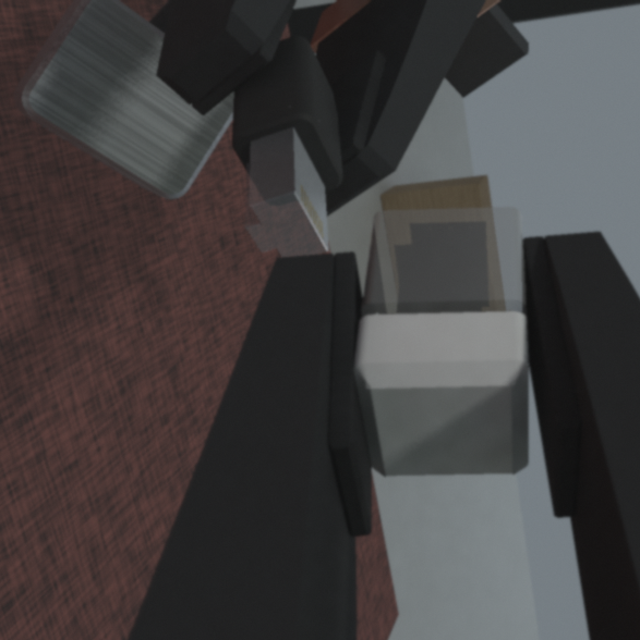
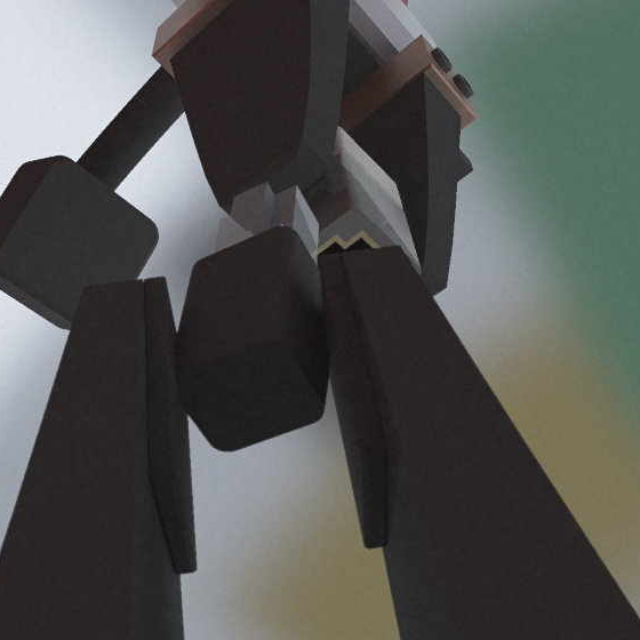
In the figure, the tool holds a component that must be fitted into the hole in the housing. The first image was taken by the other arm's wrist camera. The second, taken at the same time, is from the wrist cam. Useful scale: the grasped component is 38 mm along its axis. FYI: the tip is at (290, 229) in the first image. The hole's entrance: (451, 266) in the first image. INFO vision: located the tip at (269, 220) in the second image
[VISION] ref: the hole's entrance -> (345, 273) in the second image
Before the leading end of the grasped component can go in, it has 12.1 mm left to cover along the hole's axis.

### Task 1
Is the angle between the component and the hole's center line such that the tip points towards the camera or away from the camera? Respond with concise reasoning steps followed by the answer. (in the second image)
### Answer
If it were straight, the component would be seen about 35° from end-on
It's seen about 30° from end-on
Its tail end leans 35 - 30 = 5° towards the camera, so its tip points away from the camera
Answer: away
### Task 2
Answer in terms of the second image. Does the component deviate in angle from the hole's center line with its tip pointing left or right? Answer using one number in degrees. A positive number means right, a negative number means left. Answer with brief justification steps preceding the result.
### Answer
Tip at (269, 220)
30 mm back along its center line: (252, 354)
If it were straight, that would be at (287, 371)
The difference has a component of 30.4 px left
At about 8.86 px/mm, that's 30.4 / 8.86 = 3.4 mm
Its tail end leans asin(3.4 / 30) = 7° that way, so its tip points right
Answer: 7
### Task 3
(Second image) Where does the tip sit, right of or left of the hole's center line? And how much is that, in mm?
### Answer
left, 9.6 mm
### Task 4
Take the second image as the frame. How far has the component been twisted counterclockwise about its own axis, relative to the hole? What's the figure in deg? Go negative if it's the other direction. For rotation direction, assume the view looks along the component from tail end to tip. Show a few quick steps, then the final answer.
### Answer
Across its tip, its midline runs from (232, 236) to (307, 204)
Matched to the hole, that would run from (238, 244) to (302, 196)
So it's rolled about 14° clockwise
Answer: -14
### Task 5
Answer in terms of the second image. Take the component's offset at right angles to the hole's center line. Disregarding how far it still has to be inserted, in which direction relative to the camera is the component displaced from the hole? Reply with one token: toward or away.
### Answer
toward
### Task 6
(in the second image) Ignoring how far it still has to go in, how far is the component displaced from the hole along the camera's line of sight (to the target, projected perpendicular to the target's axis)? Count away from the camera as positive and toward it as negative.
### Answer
-20.7 mm
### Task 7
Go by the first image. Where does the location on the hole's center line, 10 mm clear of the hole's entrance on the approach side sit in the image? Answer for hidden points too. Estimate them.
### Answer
(452, 217)
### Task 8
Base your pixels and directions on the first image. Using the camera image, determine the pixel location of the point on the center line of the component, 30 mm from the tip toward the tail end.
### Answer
(287, 106)
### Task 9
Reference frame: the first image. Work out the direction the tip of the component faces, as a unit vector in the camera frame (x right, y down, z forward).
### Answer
[0.15, 0.72, -0.68]
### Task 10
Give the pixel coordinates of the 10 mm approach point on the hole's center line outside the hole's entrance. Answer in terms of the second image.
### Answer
(353, 313)
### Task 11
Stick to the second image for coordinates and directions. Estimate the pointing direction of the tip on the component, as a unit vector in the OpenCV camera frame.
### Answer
[0.07, -0.60, 0.80]
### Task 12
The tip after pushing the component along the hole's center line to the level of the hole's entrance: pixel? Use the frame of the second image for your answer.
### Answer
(264, 173)
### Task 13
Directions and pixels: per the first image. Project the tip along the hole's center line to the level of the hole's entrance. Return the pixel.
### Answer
(276, 289)
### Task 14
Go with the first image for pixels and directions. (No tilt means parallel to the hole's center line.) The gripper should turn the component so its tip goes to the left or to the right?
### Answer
So the tip goes to the left.
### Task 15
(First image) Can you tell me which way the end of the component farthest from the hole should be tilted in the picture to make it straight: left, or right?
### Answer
Right
